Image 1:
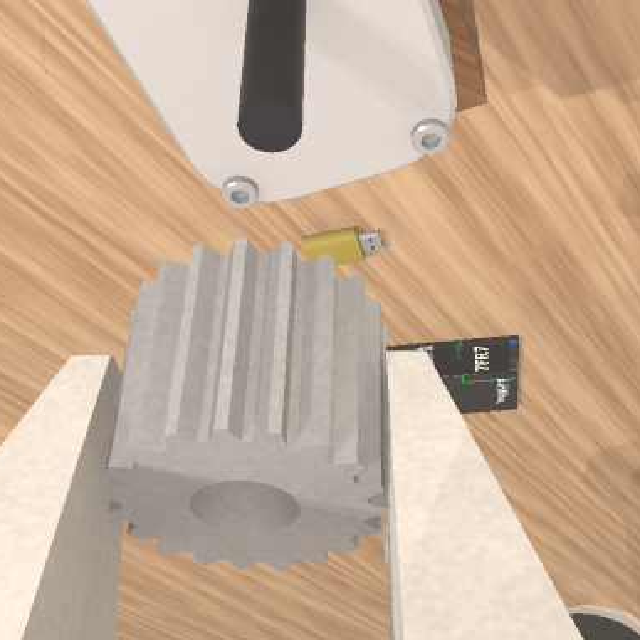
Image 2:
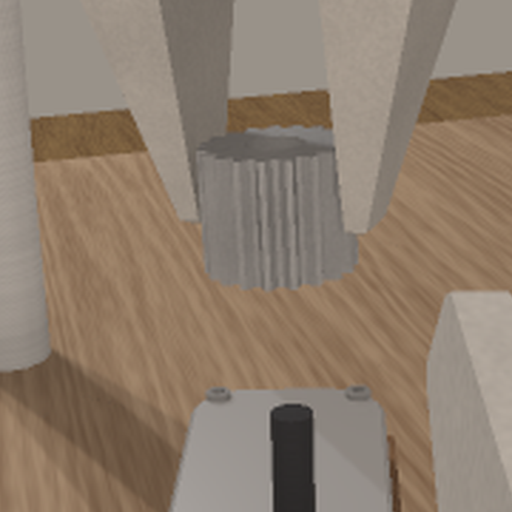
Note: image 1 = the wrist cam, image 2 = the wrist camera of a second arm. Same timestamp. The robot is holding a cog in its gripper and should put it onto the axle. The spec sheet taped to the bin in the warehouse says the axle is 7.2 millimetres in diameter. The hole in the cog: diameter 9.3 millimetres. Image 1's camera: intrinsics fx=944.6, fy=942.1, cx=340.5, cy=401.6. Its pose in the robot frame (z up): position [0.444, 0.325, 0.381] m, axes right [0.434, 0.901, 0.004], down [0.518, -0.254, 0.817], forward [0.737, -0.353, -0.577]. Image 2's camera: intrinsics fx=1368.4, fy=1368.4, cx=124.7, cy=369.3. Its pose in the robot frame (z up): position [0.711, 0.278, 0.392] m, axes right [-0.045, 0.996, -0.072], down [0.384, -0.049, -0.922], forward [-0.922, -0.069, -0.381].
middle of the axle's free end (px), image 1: (269, 127)
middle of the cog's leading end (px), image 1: (260, 327)
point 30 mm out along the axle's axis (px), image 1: (257, 337)
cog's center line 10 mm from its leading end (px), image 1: (253, 412)
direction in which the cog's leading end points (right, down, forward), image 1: [0.02, -0.82, 0.58]
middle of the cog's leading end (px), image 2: (280, 265)
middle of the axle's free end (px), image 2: (291, 412)
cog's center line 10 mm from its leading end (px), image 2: (277, 204)
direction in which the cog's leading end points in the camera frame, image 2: [0.09, 0.92, 0.37]
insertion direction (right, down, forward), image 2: [0.07, 0.92, 0.38]
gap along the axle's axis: 27 mm
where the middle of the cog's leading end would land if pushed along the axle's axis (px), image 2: (285, 418)
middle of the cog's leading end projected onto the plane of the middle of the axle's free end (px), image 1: (271, 145)
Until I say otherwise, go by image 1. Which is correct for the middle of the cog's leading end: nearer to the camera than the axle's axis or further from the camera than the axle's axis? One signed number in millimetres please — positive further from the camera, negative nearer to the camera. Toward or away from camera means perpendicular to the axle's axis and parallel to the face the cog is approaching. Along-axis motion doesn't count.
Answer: 3
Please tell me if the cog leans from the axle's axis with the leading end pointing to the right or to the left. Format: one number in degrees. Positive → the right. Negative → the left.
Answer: 1
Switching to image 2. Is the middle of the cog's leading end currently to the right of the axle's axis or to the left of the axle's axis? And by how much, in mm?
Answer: 1 mm left
